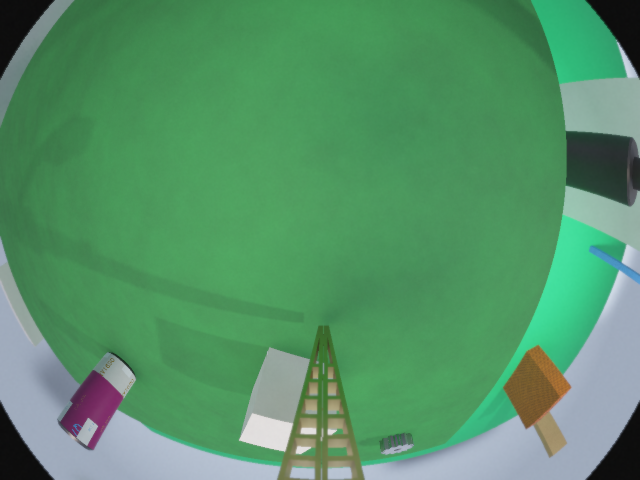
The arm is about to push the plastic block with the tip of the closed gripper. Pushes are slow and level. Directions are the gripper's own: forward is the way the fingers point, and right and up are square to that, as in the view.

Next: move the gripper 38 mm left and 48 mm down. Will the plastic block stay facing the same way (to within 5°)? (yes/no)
no

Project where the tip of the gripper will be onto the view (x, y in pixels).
(270, 373)

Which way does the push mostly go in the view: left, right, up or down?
left

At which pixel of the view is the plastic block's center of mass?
(285, 407)

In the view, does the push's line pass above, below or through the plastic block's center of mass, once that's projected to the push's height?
Above it
